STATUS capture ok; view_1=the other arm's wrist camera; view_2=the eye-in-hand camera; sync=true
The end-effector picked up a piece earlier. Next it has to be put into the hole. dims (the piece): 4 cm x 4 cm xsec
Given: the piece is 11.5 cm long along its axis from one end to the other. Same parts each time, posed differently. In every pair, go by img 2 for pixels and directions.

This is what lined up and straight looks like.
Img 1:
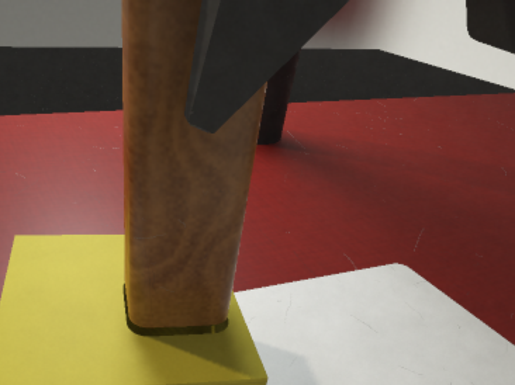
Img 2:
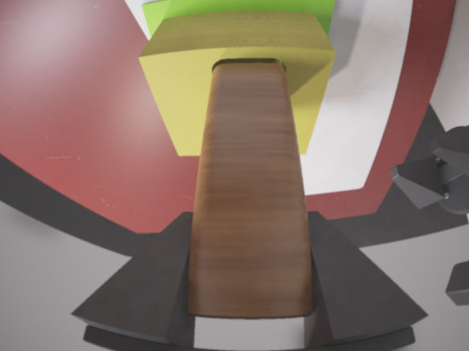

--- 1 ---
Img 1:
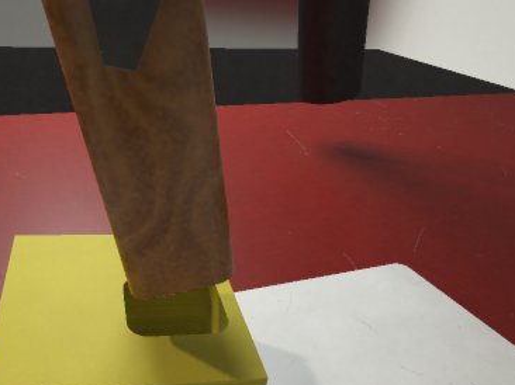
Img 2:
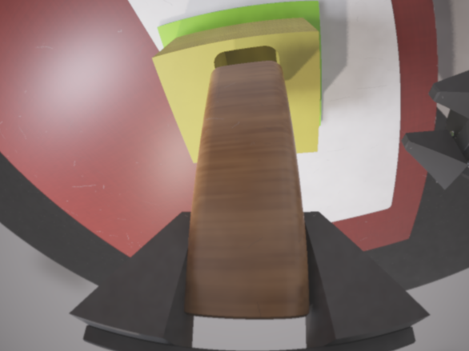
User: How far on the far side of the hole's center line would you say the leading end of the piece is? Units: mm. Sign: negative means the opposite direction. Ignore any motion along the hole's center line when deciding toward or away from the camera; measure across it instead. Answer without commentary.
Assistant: -0.5
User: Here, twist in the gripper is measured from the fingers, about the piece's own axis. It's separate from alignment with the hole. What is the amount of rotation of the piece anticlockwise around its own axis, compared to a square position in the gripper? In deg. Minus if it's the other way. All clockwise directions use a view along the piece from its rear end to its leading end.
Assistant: 7.5
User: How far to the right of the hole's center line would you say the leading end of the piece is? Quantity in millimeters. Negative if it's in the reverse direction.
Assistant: 0.7
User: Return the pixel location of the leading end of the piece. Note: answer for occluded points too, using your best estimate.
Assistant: (249, 90)
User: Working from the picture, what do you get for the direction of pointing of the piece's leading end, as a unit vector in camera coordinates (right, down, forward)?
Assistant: [0.02, -0.87, 0.49]

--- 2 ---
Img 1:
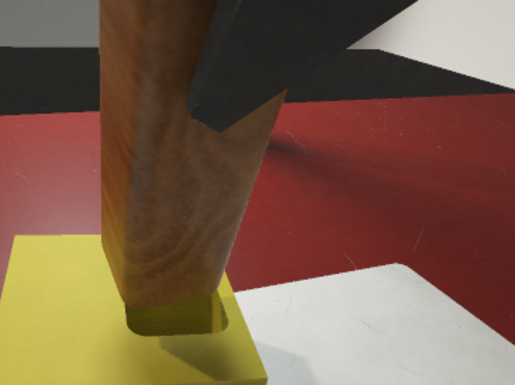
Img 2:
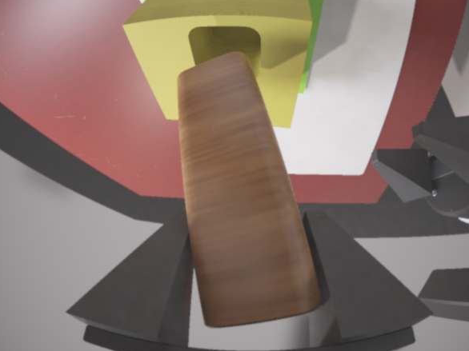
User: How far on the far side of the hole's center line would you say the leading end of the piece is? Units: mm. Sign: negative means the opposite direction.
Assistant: 6.4
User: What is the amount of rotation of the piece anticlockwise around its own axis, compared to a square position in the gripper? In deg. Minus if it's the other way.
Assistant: 13.9
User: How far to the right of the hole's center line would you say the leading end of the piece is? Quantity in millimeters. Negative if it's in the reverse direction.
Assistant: 1.8
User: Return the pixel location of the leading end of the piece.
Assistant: (220, 85)
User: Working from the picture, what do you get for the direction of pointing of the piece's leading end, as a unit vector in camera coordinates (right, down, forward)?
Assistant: [-0.19, -0.89, 0.42]

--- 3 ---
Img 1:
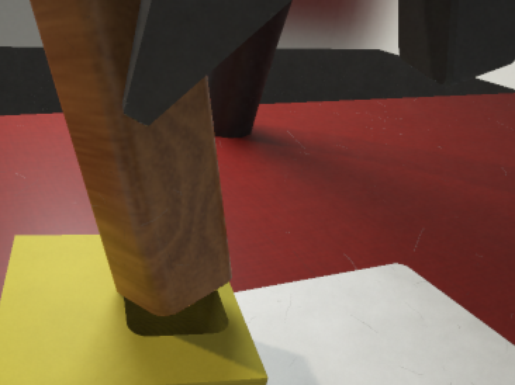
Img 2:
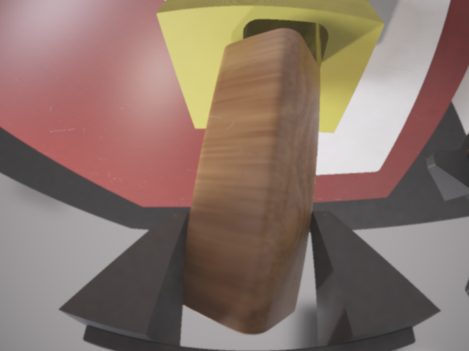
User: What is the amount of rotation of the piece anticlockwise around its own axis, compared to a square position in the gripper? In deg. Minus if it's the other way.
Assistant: 31.5
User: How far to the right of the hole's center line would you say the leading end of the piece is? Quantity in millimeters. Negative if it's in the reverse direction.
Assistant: -5.6
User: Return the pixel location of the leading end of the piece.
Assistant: (273, 60)
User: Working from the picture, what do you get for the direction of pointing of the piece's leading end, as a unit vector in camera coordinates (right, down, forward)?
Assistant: [0.15, -0.97, 0.17]
